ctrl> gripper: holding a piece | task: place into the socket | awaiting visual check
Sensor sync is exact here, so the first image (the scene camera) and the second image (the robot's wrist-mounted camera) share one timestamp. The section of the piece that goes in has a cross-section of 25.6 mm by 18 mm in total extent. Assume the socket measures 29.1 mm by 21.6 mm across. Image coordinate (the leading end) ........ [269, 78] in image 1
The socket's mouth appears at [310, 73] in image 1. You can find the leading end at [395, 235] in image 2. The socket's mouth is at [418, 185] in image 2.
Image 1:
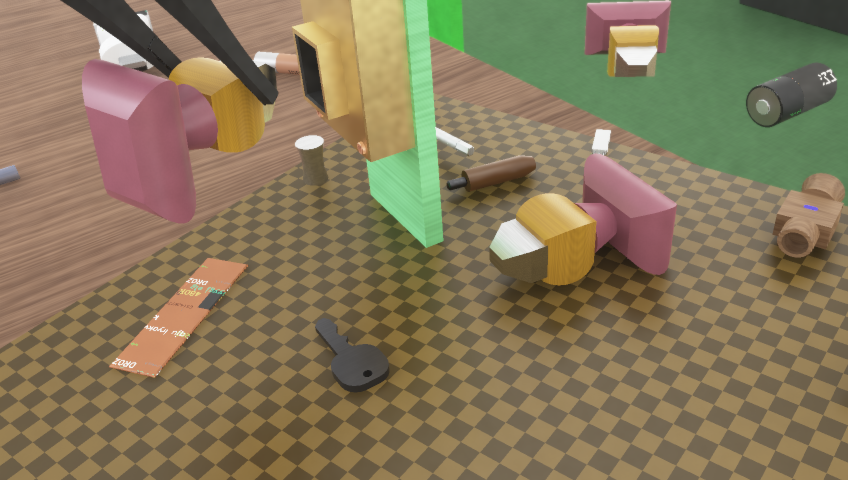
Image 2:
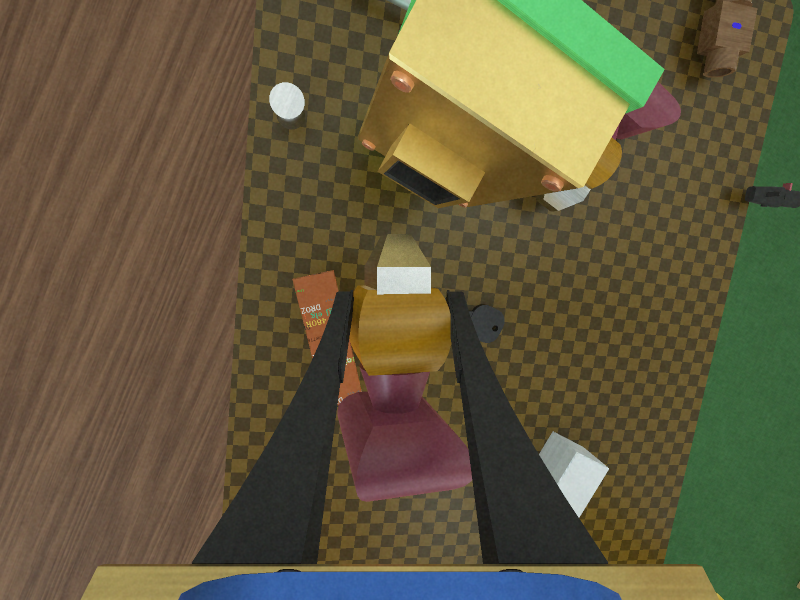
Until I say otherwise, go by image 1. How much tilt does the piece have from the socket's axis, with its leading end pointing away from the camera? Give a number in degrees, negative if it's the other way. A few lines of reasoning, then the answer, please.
If it were straight, the piece would be seen about 75° from end-on
It's seen about 47° from end-on
Its back end leans 75 - 47 = 28° toward the camera, so its leading end points away from the camera
=> 28

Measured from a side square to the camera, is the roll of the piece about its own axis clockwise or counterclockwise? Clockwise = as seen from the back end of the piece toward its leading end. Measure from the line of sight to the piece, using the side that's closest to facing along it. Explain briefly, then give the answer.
Across its leading end, its midline runs from [267, 66] to [270, 91]
Square to the camera, that would run from [262, 66] to [275, 90]
So it's rolled about 31° clockwise
=> clockwise

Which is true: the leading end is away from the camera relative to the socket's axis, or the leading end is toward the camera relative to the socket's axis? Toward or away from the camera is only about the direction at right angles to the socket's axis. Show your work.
Image 1: leading end at [269, 78], socket at [310, 73]
Image 2: leading end at [395, 235], socket at [418, 185]
Let g be the gap along the axis, d the offset away from image 1's camera, and s the offset downward in image 1
s ≈ -2.7 mm
In image 1 it looks 17.9 mm out along the axis: 0.95 g + 0.31 d = 17.9
In image 2 it looks 1.0 mm across the axis (right is positive): -0.96 d + 0.27 s = 1.0
Solving: g = 19.4 mm, d = -1.8 mm
=> toward

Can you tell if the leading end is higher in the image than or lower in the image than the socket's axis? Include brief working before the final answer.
Leading end at [269, 78], socket at [310, 73]
Gap along the axis ≈ 19.5 mm
Pushed straight in, it lands at [309, 67]
Its miss has a component of 6.1 px up in the image
Scale that way ≈ 2.27 px/mm
Offset = 6.1 / 2.27 = 2.7 mm
=> higher

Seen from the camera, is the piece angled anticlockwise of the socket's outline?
No

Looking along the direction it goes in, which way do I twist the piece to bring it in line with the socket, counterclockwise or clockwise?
Twist it 2° counterclockwise.

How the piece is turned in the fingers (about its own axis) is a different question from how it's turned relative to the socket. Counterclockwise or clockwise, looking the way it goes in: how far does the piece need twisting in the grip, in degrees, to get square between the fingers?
counterclockwise, 14 degrees

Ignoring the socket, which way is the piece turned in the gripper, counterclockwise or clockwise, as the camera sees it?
It's turned clockwise in the gripper.

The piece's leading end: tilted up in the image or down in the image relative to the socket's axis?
up

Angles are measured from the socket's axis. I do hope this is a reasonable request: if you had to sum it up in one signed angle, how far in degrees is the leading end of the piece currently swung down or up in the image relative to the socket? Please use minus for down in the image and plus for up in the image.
+8°

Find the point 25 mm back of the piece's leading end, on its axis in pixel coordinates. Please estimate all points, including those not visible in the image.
[229, 98]

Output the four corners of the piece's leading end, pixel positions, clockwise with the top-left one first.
[260, 64], [275, 68], [277, 93], [263, 89]

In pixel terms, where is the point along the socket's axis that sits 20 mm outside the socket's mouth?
[268, 85]

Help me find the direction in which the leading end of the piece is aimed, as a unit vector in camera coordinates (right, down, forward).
[0.52, -0.47, 0.71]

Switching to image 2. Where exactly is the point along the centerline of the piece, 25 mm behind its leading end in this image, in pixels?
[395, 306]

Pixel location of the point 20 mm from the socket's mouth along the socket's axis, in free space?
[391, 235]

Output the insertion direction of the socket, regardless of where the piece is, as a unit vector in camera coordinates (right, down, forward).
[0.48, -0.88, -0.06]

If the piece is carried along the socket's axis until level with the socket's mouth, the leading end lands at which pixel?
[422, 185]
